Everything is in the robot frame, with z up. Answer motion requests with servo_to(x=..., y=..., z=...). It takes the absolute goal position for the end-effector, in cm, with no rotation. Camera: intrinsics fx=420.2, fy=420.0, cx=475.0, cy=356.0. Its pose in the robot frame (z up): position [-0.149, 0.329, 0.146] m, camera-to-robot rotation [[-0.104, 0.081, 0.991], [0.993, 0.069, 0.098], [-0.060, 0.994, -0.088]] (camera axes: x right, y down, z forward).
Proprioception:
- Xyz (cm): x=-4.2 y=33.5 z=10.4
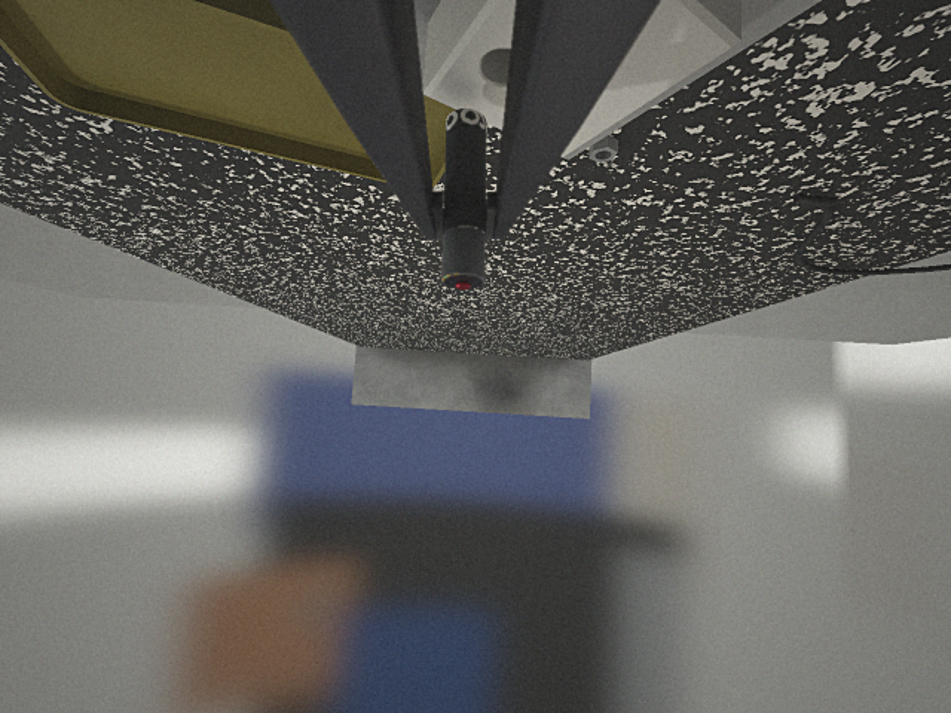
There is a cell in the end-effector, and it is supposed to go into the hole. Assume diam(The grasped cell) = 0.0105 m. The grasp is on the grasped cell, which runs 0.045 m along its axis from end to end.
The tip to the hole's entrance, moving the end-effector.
servo_to(x=-5.3, y=34.2, z=9.7)
